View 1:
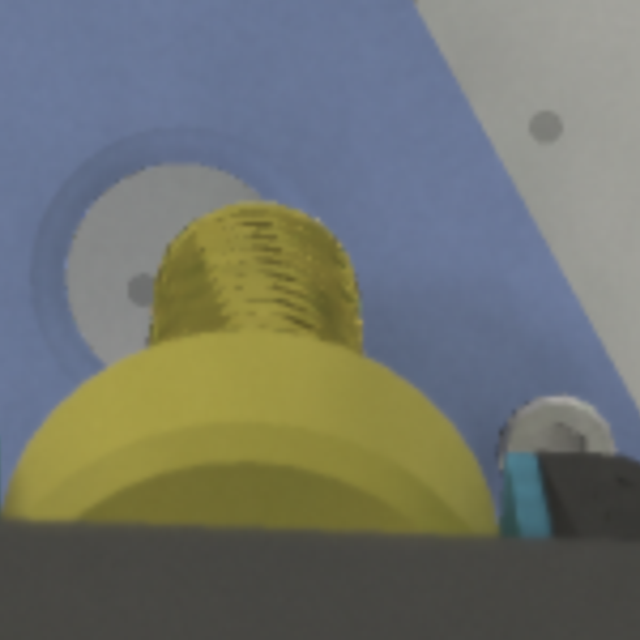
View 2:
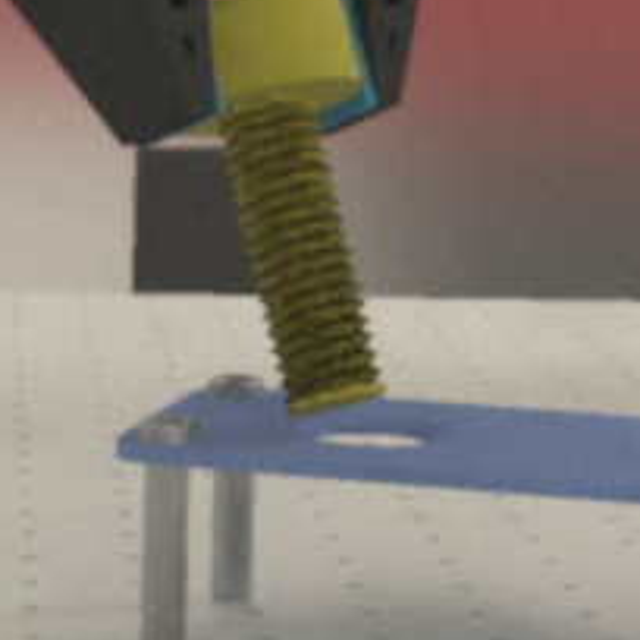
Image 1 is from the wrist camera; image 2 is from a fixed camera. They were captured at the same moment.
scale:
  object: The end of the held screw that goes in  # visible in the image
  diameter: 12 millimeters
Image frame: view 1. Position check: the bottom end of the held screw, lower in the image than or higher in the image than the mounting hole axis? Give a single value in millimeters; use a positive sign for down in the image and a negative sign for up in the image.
1
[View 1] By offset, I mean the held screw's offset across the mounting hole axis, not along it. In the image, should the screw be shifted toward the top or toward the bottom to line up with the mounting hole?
Toward the top
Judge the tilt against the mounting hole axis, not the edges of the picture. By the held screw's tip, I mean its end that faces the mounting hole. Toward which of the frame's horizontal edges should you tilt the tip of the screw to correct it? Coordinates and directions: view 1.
Toward the bottom edge
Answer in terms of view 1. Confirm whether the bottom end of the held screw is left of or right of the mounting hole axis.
right
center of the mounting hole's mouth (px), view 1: (179, 277)
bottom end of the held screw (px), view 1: (257, 296)
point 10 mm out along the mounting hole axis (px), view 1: (175, 272)
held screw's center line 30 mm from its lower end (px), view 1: (248, 525)
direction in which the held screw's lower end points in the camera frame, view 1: [0.04, -0.42, 0.91]
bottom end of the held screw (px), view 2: (337, 404)
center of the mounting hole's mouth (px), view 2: (371, 430)
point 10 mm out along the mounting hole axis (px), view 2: (373, 339)
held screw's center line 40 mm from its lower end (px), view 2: (251, 58)
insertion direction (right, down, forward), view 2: [-0.02, 1.00, 0.01]
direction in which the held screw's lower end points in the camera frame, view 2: [0.23, 0.94, -0.27]
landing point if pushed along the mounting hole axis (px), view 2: (336, 433)
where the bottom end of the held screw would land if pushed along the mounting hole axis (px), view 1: (256, 297)
